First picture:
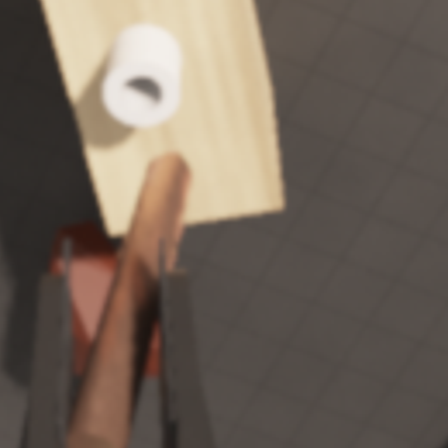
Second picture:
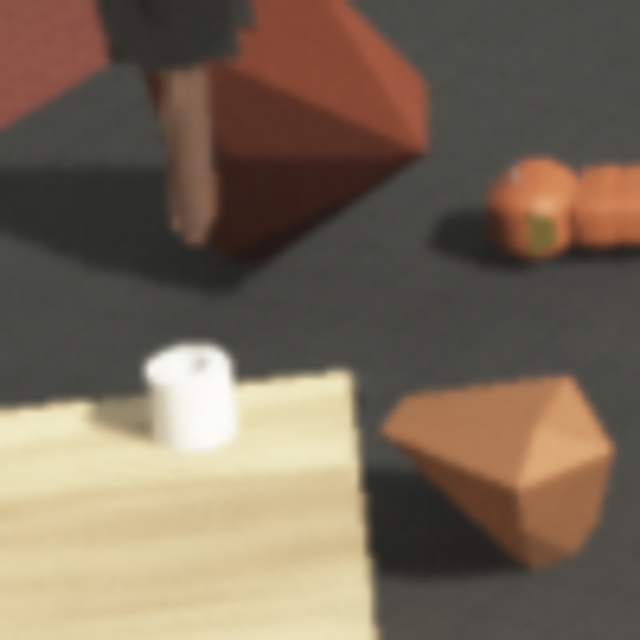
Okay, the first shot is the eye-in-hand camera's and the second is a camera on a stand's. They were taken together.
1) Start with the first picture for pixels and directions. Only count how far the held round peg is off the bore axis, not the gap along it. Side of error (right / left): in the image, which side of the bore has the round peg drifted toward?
Right
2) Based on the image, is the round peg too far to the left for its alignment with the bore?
No
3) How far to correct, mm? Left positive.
5.0 mm
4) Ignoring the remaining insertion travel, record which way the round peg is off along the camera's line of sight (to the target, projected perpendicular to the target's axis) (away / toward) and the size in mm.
Toward, 4.6 mm
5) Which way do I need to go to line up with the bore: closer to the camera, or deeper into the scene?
Deeper into the scene.
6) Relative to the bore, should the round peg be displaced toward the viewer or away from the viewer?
Away from the viewer
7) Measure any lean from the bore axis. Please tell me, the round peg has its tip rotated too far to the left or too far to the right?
Too far to the right.
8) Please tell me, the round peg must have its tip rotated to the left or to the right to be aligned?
To the left.
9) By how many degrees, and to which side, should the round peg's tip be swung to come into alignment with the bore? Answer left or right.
9 degrees, left
